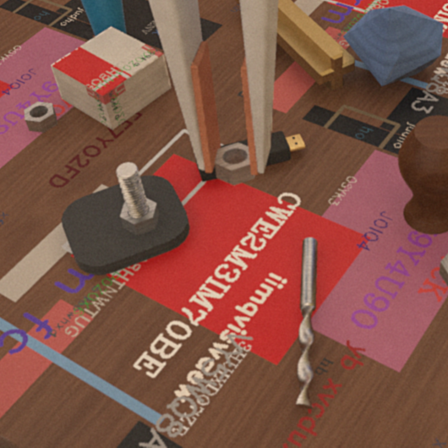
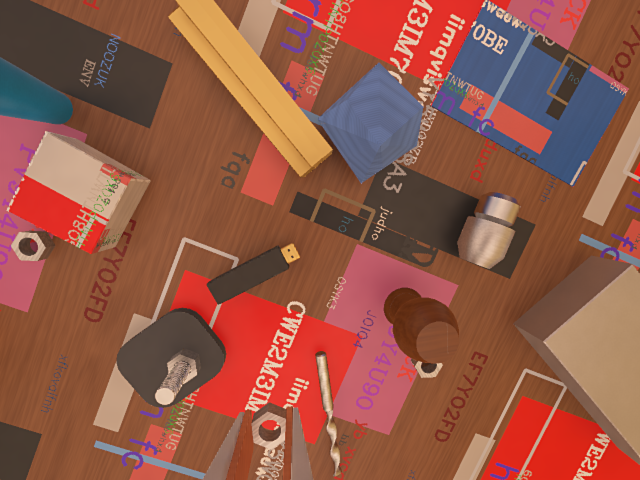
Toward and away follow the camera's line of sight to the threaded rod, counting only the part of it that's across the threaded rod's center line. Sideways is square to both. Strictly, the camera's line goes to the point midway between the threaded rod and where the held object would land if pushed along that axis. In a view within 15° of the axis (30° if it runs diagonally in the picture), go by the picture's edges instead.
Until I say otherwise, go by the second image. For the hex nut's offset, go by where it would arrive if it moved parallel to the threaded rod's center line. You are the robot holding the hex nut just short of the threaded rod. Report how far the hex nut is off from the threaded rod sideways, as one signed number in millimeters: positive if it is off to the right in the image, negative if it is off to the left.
+42.9 mm

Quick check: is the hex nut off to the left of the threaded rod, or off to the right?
It's off to the right.

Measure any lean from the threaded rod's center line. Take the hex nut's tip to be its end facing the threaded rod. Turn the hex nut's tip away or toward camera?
toward
